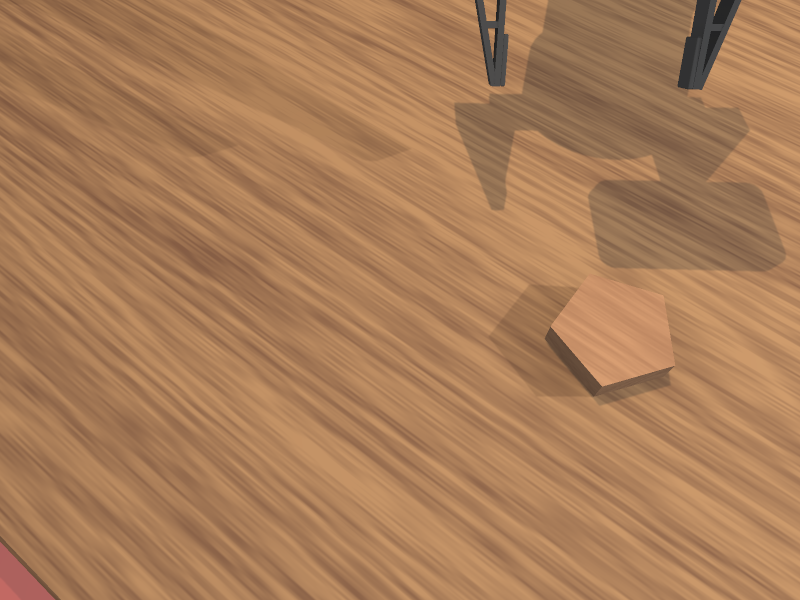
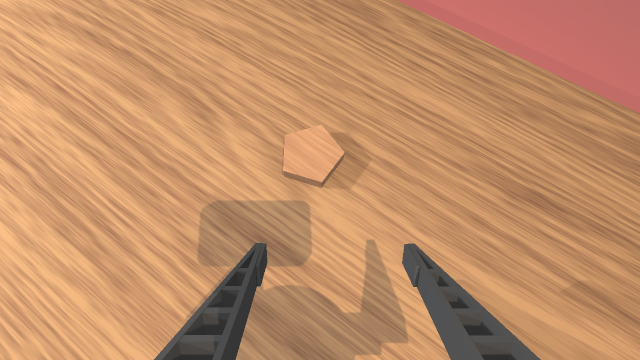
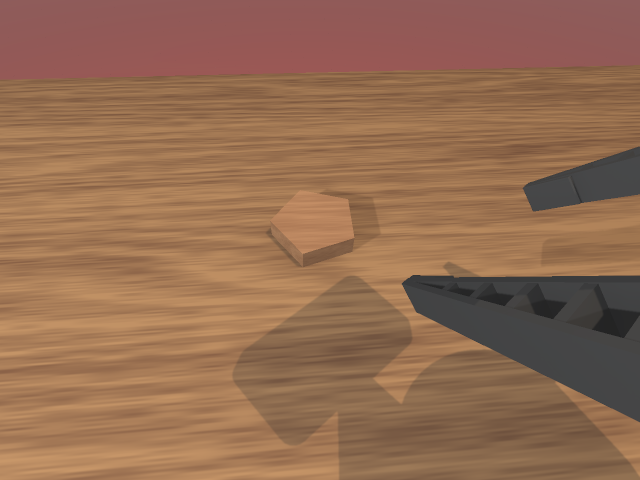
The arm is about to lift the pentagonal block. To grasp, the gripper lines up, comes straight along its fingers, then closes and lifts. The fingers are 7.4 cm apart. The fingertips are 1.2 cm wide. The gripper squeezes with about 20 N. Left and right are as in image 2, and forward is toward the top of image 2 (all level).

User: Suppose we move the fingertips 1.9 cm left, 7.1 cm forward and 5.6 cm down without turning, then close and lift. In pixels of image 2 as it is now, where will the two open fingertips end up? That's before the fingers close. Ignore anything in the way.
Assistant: (261, 171) and (351, 172)

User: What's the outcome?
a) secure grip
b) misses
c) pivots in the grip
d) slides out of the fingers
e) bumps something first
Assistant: a

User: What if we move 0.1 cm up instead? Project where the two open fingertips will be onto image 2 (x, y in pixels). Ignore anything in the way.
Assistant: (266, 252) and (403, 253)

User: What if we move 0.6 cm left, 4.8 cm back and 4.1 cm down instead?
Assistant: (263, 340) and (383, 340)
